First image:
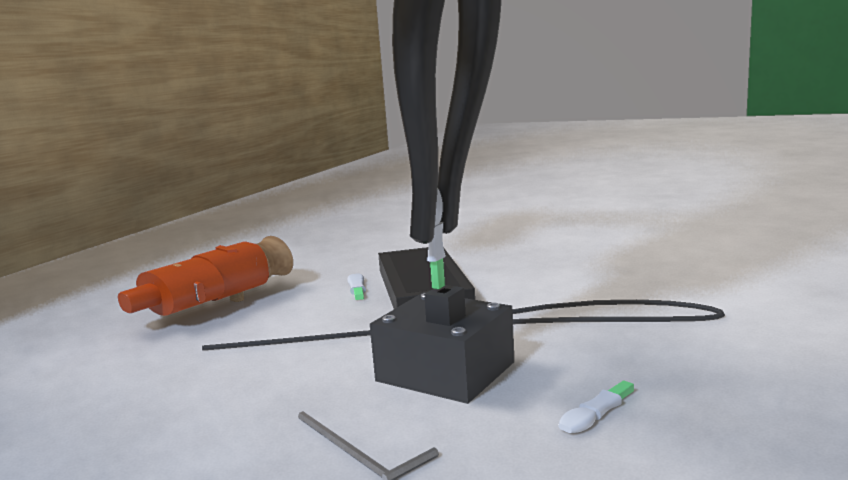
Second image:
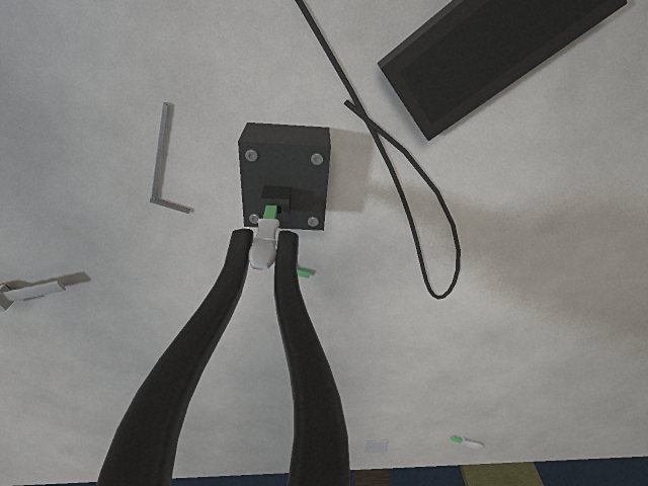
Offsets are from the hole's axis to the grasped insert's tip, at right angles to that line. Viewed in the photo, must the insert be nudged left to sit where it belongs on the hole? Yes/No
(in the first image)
No
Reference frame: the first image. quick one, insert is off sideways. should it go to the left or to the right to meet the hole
to the right
